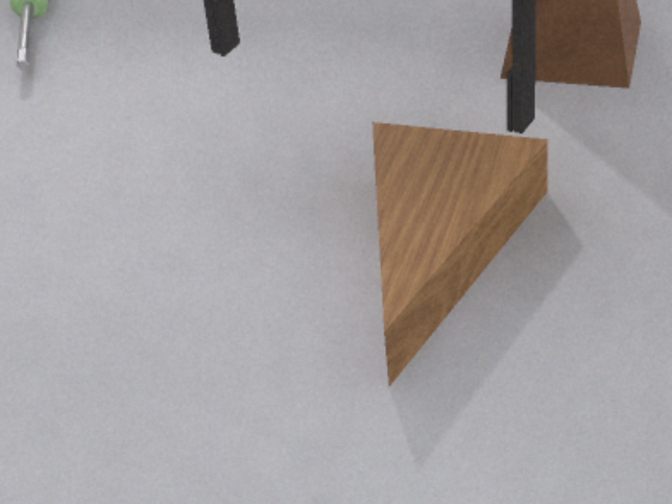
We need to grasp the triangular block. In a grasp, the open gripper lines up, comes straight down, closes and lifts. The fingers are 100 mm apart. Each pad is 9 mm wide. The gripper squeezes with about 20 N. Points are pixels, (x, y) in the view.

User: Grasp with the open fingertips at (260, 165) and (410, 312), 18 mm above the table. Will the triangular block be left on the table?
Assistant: Yes.
